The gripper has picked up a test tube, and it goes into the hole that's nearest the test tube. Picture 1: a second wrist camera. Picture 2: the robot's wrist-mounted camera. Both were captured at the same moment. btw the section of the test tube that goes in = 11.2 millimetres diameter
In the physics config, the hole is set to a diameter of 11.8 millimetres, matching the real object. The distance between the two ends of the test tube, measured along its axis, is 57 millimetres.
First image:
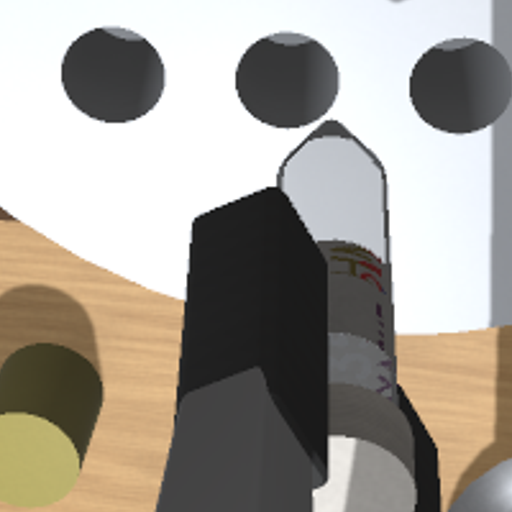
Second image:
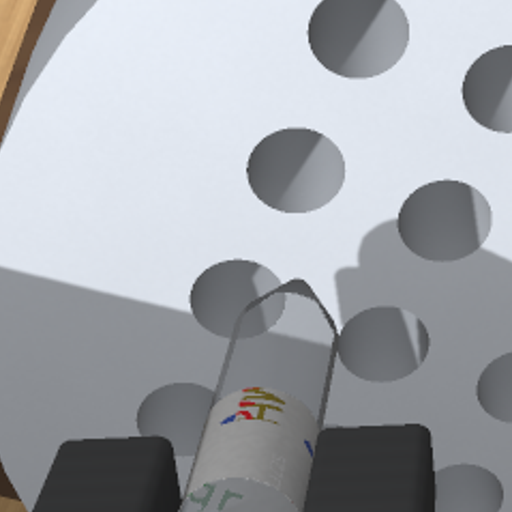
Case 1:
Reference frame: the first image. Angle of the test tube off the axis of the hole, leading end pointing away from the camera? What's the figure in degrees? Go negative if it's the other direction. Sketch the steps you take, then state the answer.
If it were straight, the test tube would be seen about 25° from end-on
It's seen about 32° from end-on
Its tail end leans 32 - 25 = 7° farther from the camera, so its leading end points closer to the camera
Answer: -7

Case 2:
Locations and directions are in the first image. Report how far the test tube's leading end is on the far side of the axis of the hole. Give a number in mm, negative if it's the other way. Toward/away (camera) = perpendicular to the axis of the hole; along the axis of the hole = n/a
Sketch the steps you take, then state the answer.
The first image: leading end at (331, 131), hole at (287, 81)
The second image: leading end at (297, 289), hole at (296, 171)
Let g be the gap along the axis, d the offset away from the first image's camera, and s the offset to the right in the first image
s ≈ 4.9 mm
In the first image it looks 5.0 mm out along the axis: 0.4 g + 0.92 d - 0.02 s = 5.0
In the second image it looks 13.3 mm out along the axis: 0.49 g - 0.3 d + 0.82 s = 13.3
Solving: g = 17.6 mm, d = -2.1 mm
Answer: -2.1

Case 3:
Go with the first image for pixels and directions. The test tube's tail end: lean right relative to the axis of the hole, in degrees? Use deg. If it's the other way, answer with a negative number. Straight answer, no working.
0
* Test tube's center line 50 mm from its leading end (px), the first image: (333, 443)
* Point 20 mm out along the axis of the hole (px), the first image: (284, 157)
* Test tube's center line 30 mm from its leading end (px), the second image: (259, 448)
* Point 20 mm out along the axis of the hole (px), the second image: (295, 259)
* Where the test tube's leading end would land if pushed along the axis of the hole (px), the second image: (298, 209)
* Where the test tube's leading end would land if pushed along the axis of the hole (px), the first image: (330, 64)
